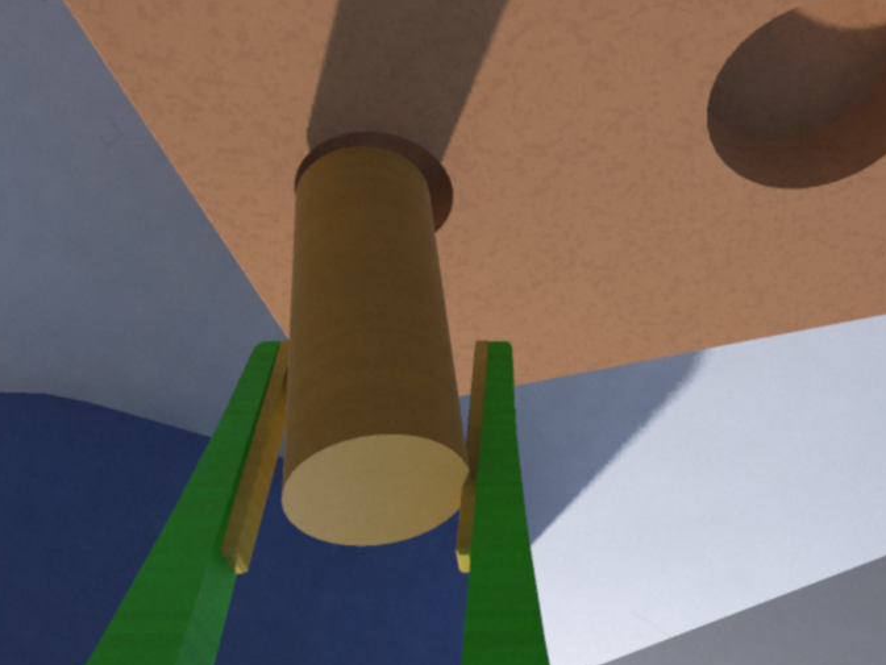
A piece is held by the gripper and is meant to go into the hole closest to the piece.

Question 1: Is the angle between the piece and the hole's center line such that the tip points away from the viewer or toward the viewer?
Away

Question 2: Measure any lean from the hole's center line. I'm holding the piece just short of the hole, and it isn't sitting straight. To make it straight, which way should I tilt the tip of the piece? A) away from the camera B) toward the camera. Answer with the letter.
B

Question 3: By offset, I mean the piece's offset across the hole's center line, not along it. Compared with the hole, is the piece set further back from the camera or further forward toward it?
Further forward

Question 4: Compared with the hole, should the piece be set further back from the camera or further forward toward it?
Further back

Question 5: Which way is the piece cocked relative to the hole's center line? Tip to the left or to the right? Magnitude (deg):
6° left

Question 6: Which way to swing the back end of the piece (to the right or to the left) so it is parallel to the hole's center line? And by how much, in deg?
6° left

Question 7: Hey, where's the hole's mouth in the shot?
(375, 194)

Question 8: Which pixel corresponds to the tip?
(363, 200)

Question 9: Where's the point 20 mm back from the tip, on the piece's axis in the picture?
(369, 309)

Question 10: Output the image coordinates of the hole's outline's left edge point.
(294, 183)

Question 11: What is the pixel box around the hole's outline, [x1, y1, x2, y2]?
[294, 132, 453, 250]

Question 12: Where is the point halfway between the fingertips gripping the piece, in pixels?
(388, 350)

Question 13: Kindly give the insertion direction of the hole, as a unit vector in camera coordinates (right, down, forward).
[-0.09, -0.69, 0.72]

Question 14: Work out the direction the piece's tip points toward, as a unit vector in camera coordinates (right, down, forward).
[-0.21, -0.64, 0.74]

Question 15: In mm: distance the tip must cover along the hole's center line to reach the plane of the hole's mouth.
3 mm

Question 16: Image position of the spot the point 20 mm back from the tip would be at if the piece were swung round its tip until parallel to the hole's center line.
(347, 317)

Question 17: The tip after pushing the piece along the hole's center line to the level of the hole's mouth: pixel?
(365, 184)

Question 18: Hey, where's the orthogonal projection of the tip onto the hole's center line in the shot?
(373, 211)

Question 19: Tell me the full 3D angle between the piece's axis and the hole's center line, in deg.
8
